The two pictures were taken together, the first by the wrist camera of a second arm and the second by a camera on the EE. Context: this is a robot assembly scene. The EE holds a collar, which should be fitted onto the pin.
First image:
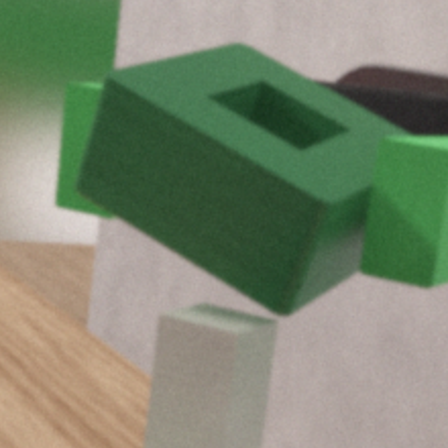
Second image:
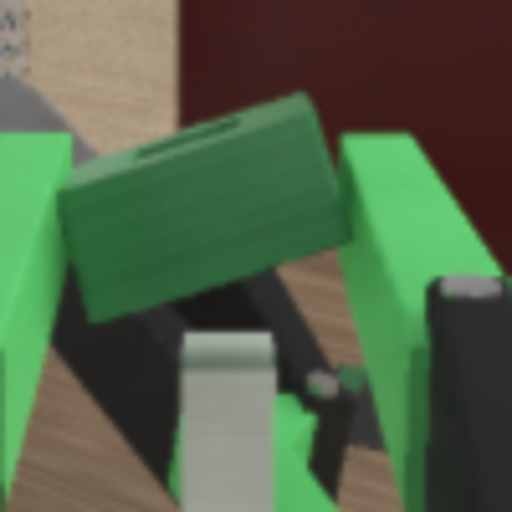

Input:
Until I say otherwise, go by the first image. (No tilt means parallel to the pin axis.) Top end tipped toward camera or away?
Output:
toward
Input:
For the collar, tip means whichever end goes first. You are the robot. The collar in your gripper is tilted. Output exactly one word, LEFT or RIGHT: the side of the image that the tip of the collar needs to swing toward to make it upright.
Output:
RIGHT
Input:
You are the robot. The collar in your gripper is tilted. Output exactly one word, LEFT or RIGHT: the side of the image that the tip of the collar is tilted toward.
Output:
LEFT
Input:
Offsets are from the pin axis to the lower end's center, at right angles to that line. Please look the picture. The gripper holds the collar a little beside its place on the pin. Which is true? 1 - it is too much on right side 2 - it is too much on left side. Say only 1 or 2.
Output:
1
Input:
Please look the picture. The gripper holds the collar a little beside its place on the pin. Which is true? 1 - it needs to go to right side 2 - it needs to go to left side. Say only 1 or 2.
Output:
2
